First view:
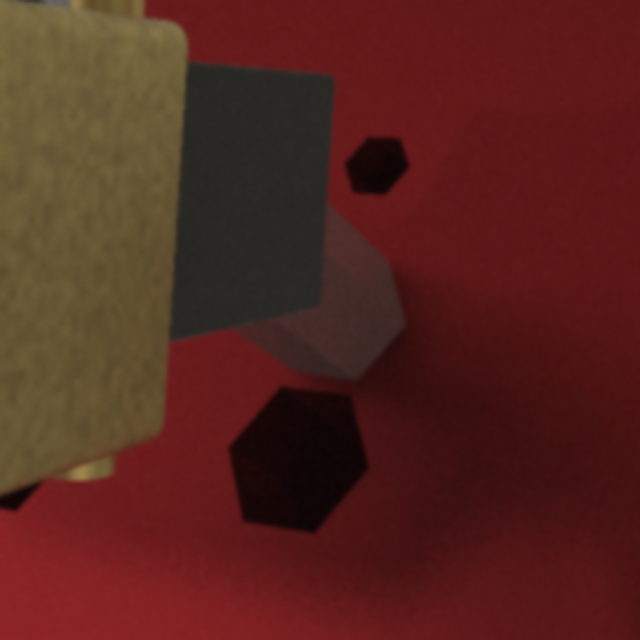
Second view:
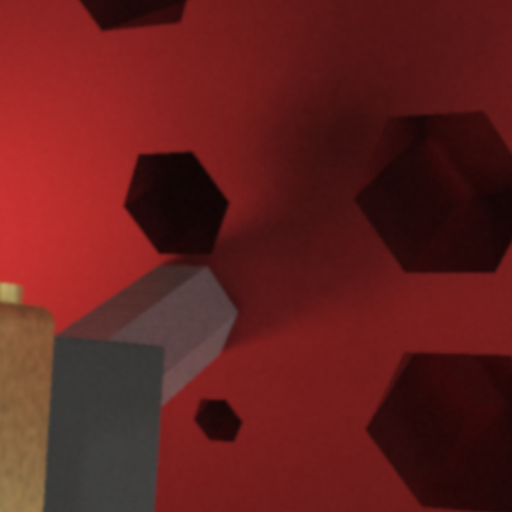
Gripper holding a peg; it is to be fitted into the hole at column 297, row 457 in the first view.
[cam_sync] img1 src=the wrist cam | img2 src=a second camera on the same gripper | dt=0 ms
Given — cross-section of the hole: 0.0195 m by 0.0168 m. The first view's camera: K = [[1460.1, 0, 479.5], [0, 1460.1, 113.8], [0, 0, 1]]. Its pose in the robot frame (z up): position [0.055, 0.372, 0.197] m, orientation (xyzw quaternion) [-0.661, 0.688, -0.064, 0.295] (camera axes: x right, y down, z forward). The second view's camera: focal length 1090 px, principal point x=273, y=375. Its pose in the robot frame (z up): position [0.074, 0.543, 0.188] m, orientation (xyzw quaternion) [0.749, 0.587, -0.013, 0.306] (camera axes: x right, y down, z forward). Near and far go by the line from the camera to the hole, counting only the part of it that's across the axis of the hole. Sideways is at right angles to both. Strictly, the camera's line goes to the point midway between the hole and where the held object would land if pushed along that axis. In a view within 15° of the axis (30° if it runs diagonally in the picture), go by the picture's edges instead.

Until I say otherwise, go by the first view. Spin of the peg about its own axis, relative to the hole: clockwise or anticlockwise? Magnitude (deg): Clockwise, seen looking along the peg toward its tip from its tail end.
2° clockwise
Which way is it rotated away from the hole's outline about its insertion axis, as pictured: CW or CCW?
CW
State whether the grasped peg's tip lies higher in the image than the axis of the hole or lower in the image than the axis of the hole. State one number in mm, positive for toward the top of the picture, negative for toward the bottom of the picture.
17
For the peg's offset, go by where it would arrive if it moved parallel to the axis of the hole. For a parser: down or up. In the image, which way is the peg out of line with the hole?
up
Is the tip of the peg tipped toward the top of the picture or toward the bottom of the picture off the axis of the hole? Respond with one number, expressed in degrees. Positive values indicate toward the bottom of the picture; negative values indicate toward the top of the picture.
-2
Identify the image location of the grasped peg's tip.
x=340, y=315
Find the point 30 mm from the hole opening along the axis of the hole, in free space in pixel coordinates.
x=174, y=374
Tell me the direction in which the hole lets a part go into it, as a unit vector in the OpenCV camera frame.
[0.32, 0.48, 0.82]
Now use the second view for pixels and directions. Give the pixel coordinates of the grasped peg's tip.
x=189, y=309
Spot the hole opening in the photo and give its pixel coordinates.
x=175, y=204
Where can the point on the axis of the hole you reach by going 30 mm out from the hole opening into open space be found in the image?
x=76, y=273
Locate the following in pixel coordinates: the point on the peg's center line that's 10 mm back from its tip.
x=160, y=332
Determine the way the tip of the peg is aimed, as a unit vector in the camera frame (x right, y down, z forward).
[0.39, -0.41, 0.82]
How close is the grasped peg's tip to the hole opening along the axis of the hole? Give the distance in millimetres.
0 mm
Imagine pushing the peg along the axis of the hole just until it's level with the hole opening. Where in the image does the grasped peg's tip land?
x=190, y=308
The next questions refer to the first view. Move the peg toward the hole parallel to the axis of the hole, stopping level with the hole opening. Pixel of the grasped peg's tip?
x=342, y=317
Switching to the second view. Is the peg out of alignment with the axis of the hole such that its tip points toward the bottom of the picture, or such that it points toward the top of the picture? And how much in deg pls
2° down
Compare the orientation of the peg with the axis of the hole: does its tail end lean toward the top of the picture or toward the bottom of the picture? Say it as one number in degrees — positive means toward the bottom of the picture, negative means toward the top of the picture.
-2
